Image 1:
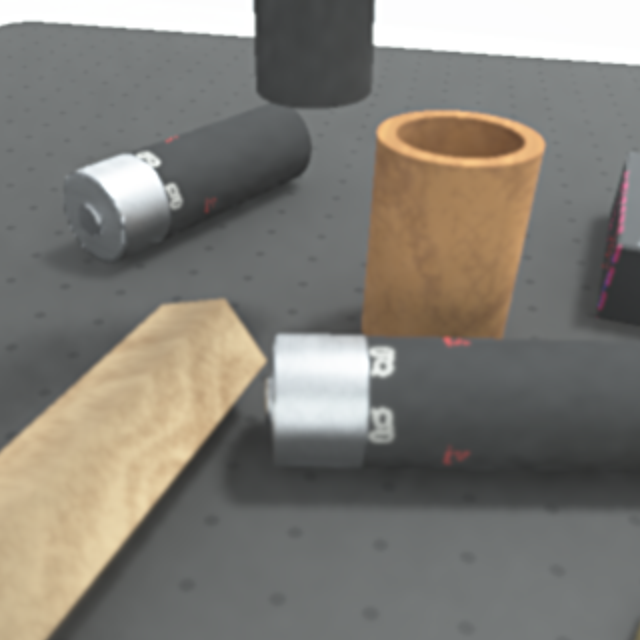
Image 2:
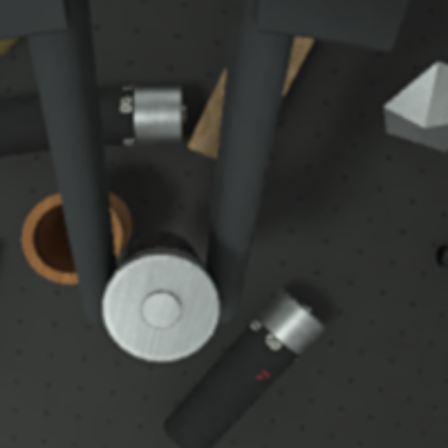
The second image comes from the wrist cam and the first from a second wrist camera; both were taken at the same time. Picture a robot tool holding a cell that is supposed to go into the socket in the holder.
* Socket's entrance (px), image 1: (460, 136)
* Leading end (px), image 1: (314, 91)
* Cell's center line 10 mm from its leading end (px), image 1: (314, 29)
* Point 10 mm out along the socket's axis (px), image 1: (469, 74)
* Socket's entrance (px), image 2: (71, 238)
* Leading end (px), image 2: (161, 265)
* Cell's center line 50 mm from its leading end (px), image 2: (161, 291)
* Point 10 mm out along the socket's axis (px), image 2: (65, 242)
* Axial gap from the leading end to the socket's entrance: 4.4 mm
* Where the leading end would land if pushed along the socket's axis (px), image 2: (161, 262)
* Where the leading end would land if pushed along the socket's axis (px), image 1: (313, 116)
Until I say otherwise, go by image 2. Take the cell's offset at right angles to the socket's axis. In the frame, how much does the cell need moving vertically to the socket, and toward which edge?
8.7 mm, toward the top edge
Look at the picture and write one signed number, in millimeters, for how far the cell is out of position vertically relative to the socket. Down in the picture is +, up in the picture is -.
+8.7 mm
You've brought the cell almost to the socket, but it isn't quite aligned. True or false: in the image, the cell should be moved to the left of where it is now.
True
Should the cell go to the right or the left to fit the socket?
It should go to the left.
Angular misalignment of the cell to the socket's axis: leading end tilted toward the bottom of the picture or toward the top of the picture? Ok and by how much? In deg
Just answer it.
Down, 2.0°
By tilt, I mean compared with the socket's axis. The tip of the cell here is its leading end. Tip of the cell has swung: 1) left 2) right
1
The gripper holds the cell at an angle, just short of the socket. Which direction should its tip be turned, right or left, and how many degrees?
Right, 1.6 degrees
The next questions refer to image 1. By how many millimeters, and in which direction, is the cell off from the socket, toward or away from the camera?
6.1 mm away from the camera
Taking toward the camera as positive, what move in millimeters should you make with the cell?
6.1 mm
